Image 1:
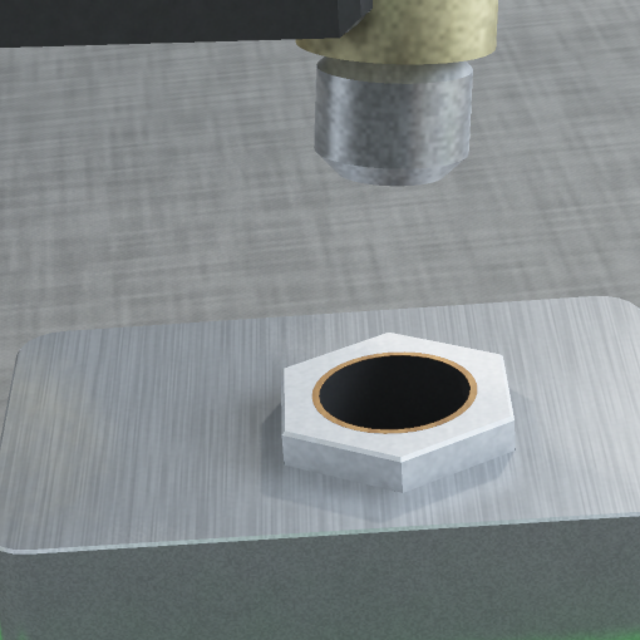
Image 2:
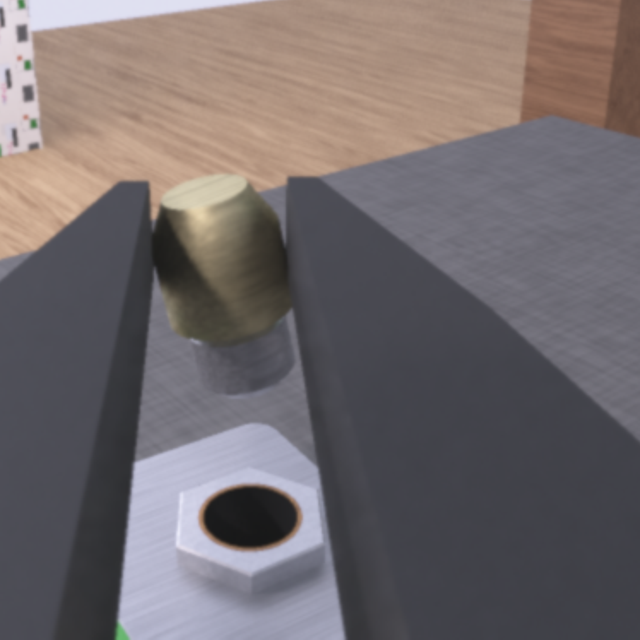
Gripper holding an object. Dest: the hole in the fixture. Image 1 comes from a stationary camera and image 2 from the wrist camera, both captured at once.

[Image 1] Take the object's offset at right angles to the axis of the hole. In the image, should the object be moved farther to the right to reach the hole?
No
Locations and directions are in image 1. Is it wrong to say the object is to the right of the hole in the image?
No
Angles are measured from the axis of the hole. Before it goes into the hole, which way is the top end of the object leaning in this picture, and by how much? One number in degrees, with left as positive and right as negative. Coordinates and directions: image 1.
-5°
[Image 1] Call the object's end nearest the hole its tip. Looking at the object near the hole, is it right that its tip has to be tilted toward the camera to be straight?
No
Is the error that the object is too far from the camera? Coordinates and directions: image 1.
No
